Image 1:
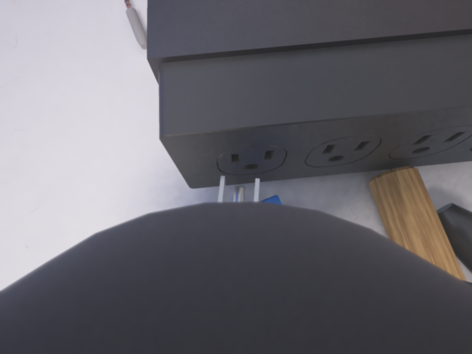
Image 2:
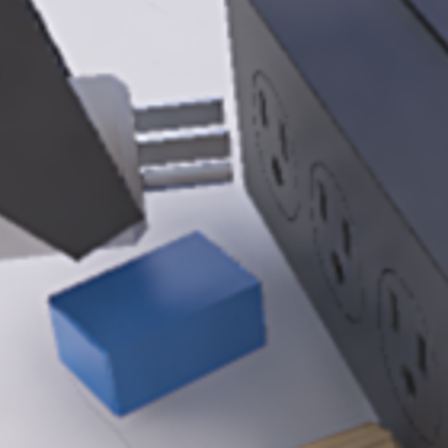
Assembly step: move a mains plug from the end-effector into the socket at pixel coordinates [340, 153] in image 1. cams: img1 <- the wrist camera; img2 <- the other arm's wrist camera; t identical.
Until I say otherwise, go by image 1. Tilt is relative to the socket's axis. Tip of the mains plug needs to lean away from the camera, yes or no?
No
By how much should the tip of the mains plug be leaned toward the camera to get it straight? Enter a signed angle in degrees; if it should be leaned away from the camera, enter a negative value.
3°
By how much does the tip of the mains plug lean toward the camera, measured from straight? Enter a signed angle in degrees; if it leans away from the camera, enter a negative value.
-3°
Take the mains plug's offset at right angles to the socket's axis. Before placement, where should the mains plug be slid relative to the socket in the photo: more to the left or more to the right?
It should be slid more to the right.
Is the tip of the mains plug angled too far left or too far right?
Too far right
